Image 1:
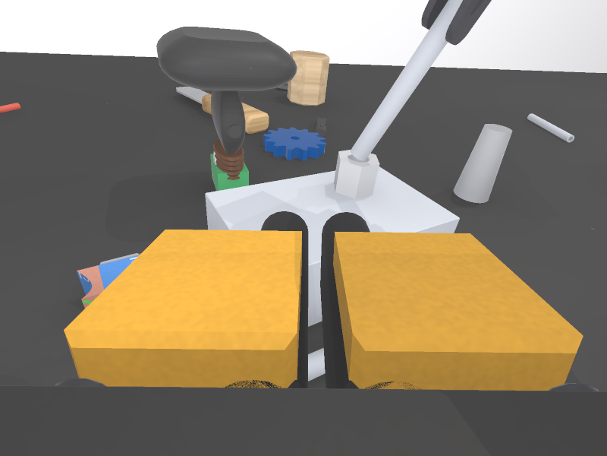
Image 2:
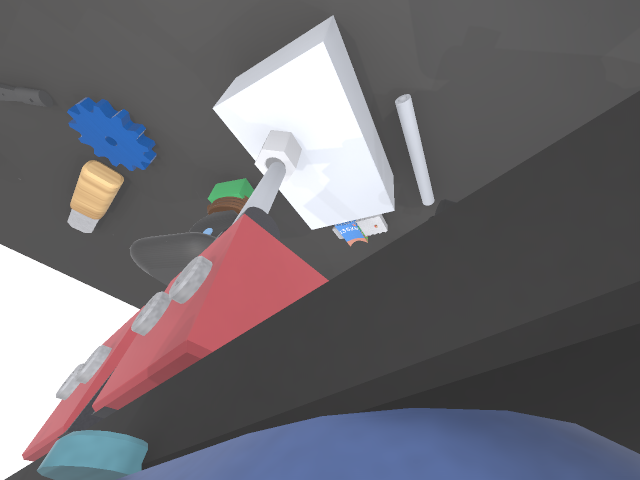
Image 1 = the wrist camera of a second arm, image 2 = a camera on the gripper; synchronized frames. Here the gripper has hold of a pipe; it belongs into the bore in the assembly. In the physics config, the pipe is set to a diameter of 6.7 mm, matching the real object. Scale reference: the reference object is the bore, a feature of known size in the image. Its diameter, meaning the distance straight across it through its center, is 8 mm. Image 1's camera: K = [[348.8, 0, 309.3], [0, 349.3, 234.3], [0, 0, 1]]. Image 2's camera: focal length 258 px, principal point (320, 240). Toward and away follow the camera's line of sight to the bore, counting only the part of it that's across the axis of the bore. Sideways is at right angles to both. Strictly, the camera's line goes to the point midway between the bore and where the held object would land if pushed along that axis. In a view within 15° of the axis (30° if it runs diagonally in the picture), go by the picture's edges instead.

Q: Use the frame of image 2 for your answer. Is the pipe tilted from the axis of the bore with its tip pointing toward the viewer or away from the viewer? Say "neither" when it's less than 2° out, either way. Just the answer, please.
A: away

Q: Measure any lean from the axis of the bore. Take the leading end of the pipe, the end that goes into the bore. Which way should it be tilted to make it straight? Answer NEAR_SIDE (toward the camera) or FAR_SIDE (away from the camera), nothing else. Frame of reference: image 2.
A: NEAR_SIDE

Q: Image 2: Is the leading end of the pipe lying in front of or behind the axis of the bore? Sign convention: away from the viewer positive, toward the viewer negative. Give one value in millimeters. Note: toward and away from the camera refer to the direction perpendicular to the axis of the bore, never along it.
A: 0.1

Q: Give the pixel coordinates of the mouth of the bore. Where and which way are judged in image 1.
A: (358, 157)

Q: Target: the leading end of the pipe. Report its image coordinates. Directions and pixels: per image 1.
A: (358, 155)

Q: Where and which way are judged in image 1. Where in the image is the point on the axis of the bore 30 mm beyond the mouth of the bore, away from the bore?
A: (375, 72)

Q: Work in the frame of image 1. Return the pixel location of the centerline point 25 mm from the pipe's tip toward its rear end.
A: (398, 95)

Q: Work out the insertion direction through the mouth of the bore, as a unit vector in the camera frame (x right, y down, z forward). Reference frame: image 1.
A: [-0.10, 0.81, 0.58]

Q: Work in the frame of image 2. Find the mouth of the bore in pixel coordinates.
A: (275, 166)

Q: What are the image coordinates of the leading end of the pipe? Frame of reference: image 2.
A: (277, 170)

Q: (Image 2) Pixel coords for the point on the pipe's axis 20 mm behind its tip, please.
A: (267, 188)

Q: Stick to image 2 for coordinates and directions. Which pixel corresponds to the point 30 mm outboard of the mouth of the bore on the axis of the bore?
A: (253, 223)

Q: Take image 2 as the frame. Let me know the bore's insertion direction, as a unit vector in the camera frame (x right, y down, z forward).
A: [0.14, -0.80, 0.58]

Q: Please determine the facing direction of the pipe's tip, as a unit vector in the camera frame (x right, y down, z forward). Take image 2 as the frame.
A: [0.03, -0.54, 0.84]

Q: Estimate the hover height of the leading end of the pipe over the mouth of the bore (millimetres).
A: 1.4

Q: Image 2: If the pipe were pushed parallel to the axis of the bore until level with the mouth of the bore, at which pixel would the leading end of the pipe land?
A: (278, 168)

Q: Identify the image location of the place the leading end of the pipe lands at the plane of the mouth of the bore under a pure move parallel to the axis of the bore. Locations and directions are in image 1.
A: (357, 158)
